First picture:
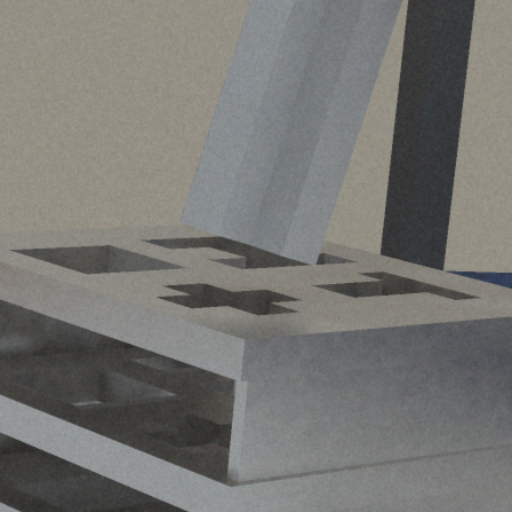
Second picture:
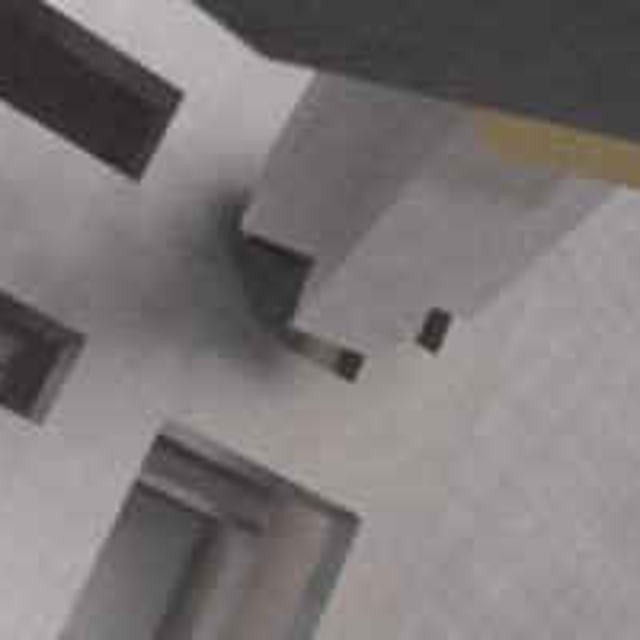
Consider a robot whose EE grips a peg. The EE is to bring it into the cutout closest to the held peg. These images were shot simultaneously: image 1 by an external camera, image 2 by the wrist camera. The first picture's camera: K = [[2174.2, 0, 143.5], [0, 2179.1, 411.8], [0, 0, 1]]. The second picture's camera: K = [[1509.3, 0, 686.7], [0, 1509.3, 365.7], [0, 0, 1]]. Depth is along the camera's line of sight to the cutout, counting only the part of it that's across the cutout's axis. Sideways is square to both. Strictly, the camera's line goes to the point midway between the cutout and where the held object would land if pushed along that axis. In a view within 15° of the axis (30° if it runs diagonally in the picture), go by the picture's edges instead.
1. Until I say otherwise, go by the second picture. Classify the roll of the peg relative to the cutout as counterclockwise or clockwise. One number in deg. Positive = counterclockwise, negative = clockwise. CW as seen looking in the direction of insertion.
4
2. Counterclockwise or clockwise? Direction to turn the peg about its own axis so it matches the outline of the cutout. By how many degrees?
clockwise, 4°
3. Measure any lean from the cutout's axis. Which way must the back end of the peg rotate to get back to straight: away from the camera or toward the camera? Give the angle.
Away from the camera, 7°
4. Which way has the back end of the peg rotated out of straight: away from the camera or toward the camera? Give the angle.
Toward the camera, 7°
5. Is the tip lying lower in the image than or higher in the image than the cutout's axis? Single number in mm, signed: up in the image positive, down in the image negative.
2
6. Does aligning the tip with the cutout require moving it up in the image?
no
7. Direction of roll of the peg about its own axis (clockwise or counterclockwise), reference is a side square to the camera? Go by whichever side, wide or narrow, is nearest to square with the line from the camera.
counterclockwise
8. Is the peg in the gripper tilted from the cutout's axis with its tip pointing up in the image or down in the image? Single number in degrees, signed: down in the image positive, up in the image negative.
13
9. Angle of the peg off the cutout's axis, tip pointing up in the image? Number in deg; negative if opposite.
-13
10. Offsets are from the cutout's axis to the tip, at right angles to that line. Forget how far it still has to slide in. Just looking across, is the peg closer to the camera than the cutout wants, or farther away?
closer
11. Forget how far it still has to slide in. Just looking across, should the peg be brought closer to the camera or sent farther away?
farther away
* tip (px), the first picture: x=246, y=243
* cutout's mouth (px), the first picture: x=230, y=298
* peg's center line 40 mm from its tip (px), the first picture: x=312, y=39
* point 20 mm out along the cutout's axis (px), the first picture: x=240, y=193
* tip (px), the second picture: x=370, y=237
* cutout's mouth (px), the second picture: x=360, y=261
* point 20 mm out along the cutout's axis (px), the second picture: x=448, y=230
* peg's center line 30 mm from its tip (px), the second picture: x=461, y=128
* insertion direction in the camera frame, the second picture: [-0.65, 0.12, 0.75]
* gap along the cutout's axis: 10 mm
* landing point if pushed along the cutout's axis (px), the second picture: x=328, y=253
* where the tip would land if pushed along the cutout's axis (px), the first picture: x=241, y=296
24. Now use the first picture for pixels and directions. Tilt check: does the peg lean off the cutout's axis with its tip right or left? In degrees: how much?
left, 13°
